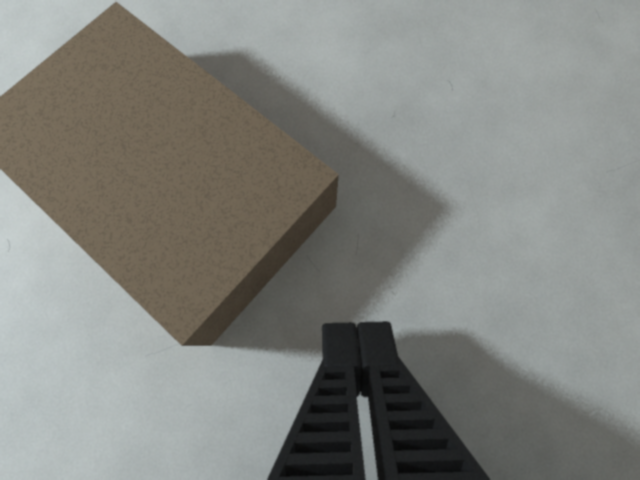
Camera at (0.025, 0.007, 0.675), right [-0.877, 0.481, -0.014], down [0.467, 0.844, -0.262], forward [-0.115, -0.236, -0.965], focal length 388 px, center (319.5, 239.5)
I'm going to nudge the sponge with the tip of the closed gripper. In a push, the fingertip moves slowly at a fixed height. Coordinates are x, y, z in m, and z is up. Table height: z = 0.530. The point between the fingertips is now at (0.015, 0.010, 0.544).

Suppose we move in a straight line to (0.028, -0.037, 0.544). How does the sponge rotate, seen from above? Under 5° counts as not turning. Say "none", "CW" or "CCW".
none
